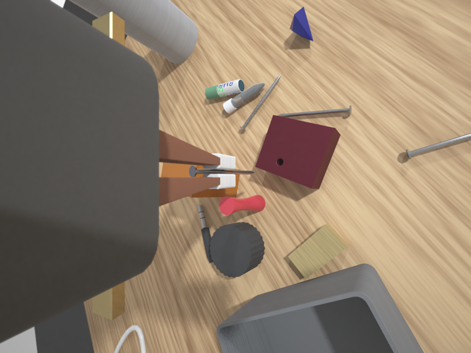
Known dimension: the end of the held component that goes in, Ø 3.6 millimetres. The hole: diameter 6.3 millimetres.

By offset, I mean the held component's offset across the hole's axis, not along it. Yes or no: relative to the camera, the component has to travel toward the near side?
Yes
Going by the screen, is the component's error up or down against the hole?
The error is down on the screen.
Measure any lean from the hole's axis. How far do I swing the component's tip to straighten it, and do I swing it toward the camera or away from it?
7°, away from the camera
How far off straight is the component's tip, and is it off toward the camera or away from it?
7°, toward the camera
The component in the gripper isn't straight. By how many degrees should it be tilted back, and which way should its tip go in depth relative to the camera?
7°, tip away from the camera
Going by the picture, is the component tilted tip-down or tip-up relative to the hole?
tip-up
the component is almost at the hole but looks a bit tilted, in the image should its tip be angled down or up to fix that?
its tip should be angled down.
